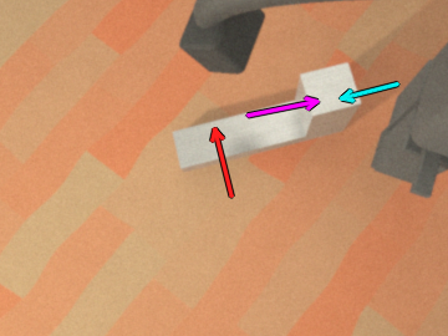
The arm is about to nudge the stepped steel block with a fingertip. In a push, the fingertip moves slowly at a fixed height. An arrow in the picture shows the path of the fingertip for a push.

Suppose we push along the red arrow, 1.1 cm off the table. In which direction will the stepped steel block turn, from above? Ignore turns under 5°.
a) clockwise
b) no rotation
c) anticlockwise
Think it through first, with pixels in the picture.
The push goes from (231, 195) to (215, 129).
In the picture, it goes mostly up.
The center of mass is at (288, 118). Projected to the push's height, it's at (287, 123).
The push's line passes left of the center of mass.
Pushing up, left of the center of mass, turns it clockwise.
Answer: a
